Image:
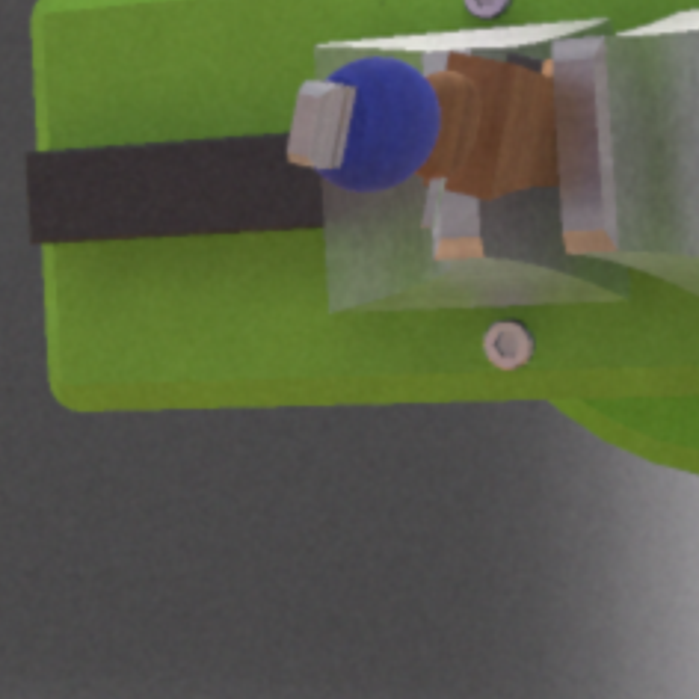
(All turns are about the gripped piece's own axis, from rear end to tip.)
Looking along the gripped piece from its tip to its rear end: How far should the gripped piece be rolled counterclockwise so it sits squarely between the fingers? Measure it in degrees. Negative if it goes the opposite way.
+16
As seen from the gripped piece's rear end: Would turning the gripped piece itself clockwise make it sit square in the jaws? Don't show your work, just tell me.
Yes
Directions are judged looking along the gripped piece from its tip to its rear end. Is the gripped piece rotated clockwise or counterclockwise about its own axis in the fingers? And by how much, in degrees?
16° clockwise
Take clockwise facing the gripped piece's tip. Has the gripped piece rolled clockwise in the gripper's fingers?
Yes
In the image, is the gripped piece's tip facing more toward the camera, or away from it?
Toward
